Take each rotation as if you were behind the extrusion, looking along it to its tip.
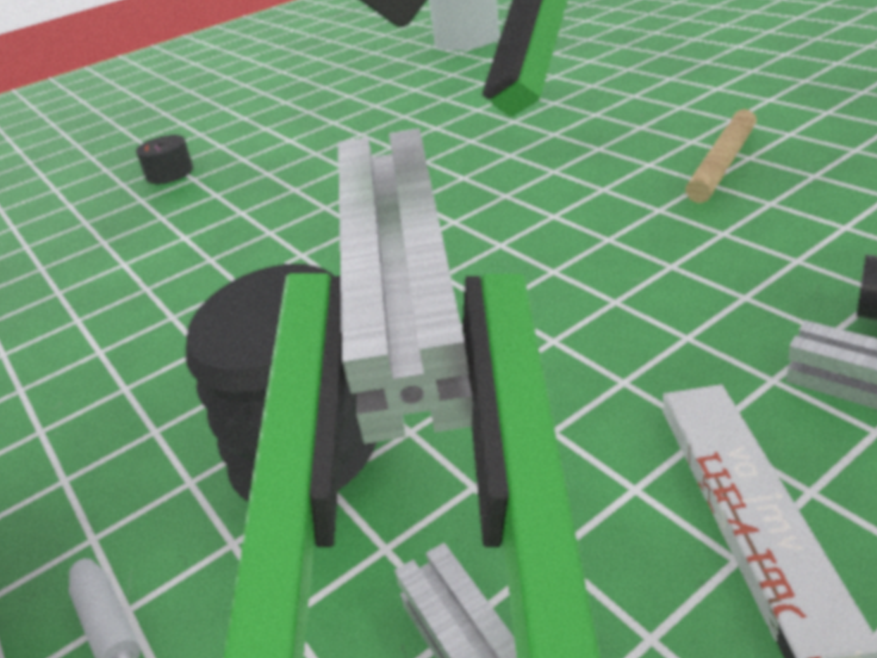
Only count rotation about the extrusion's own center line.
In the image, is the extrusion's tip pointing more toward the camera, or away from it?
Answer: Away
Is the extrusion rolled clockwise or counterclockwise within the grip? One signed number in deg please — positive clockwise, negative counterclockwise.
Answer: -9
